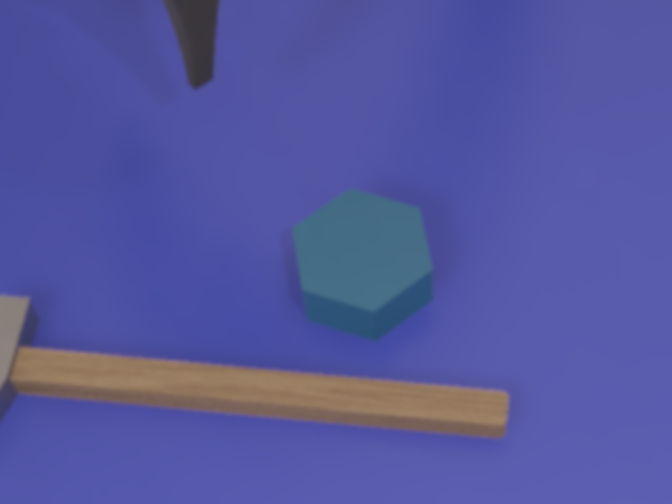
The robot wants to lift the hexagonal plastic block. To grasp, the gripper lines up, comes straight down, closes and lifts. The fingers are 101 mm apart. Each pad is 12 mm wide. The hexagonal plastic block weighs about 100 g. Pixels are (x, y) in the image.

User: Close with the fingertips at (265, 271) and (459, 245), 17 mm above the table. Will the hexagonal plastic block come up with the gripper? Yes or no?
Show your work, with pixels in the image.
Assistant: Way in: clear.
The fingers overlap it by 13 mm from their tips.
Width at the pads: 65 mm
Once gripped, the pads press on it head-on.
Weight: about 100 g
Center of mass: (363, 264), 3 mm horizontally from the middle of where it's gripped
The pads can hold that.
Answer: Yes
